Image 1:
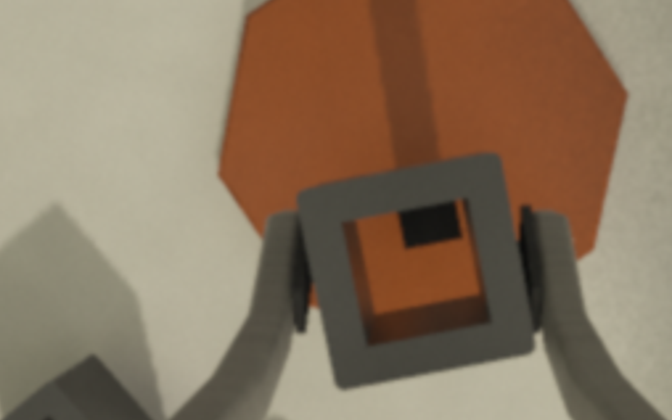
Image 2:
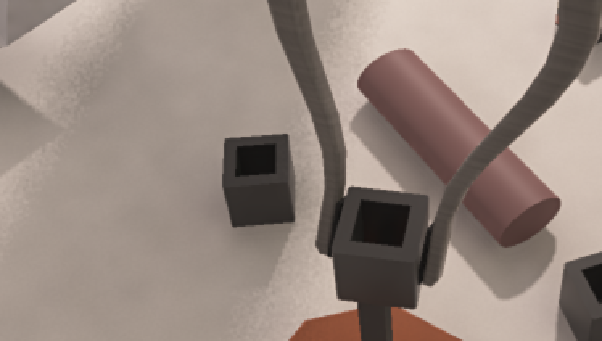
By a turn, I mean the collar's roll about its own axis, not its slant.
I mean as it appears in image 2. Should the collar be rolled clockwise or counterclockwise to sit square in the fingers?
Clockwise
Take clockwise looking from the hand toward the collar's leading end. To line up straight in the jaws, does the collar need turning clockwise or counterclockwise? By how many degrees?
Clockwise, 11.1°
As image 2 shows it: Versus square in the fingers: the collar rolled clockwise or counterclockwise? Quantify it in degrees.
Counterclockwise, 11.1°
